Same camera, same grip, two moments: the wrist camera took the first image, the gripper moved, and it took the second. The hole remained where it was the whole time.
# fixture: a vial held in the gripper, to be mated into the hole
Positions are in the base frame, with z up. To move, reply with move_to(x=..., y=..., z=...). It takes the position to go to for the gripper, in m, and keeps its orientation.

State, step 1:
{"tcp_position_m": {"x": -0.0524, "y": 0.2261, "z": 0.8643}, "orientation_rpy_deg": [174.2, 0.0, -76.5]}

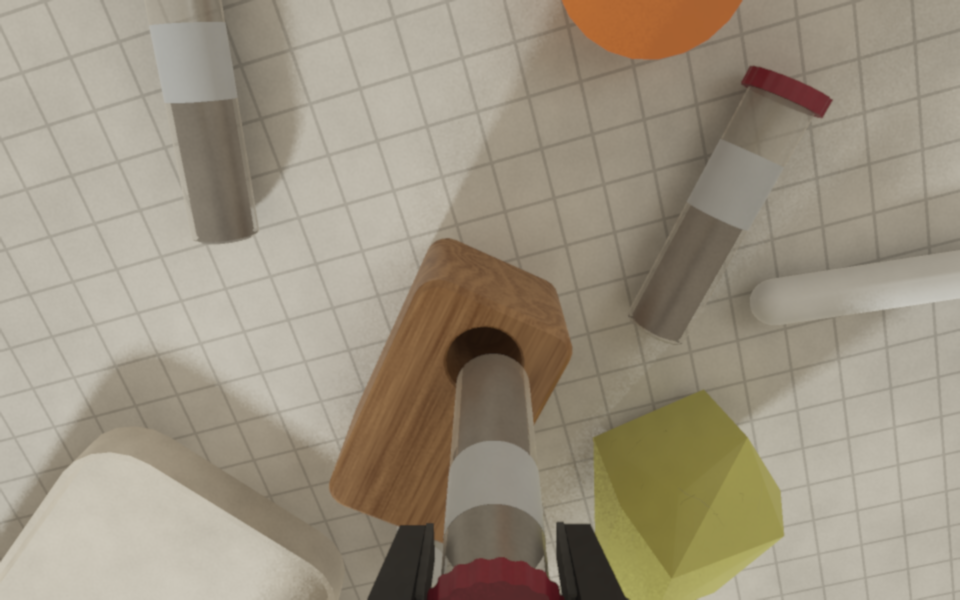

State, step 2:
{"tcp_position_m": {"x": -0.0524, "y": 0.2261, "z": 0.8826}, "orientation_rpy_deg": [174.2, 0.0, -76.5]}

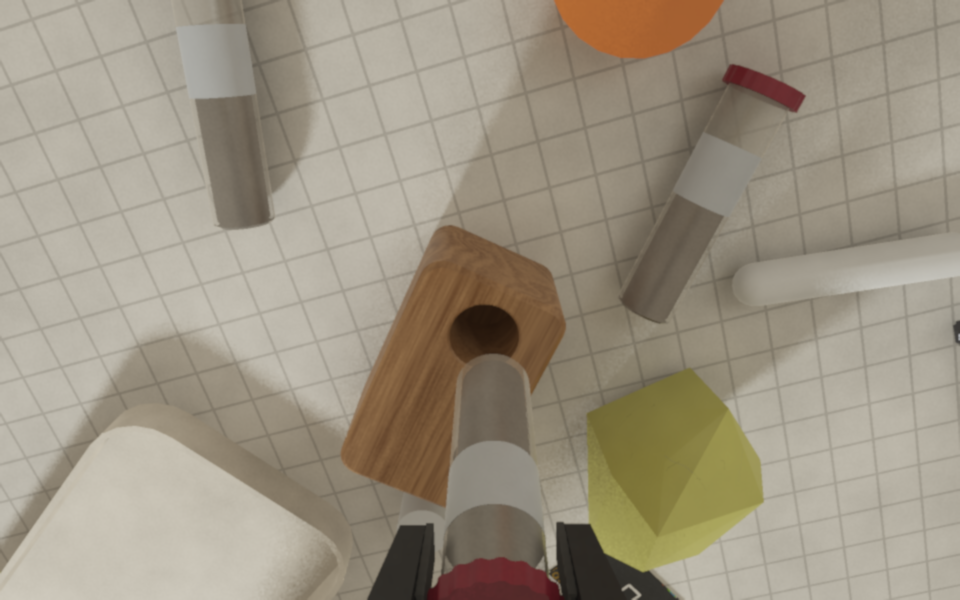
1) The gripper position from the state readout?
{"x": -0.0524, "y": 0.2261, "z": 0.8826}
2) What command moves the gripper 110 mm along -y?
move_to(x=-0.0524, y=0.1161, z=0.8826)
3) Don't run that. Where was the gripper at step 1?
{"x": -0.0524, "y": 0.2261, "z": 0.8643}
